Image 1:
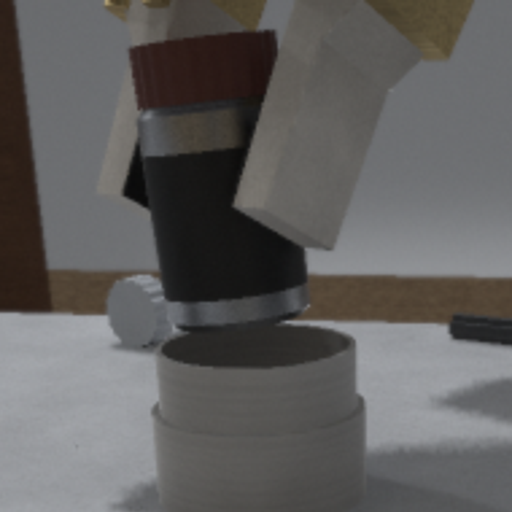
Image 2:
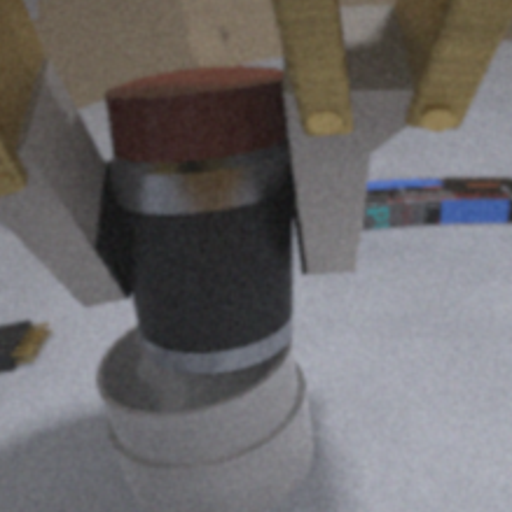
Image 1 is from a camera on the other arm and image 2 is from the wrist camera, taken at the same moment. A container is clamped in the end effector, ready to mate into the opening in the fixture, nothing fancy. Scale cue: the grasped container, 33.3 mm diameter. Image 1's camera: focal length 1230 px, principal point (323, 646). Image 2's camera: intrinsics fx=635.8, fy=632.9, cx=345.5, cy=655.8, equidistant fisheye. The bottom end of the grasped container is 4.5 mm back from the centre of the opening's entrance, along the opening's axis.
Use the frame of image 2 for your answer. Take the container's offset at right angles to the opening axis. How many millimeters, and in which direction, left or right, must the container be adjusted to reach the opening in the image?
6.4 mm, left
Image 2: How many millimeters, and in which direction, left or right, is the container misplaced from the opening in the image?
6.4 mm, right
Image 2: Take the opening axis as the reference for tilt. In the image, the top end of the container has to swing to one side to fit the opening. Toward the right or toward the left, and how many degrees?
Toward the left, 5.4°
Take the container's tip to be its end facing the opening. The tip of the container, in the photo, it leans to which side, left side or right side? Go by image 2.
left
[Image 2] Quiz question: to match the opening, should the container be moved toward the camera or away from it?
Away from it
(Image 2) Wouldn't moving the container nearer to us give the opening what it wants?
No
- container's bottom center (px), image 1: (240, 319)
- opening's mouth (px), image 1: (255, 345)
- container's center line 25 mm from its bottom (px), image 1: (225, 206)
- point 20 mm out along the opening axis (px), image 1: (251, 254)
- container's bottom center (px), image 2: (217, 337)
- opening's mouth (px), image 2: (191, 351)
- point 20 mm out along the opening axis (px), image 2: (172, 279)
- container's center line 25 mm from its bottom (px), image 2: (208, 237)
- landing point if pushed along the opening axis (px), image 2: (221, 353)
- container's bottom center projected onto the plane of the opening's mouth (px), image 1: (241, 338)
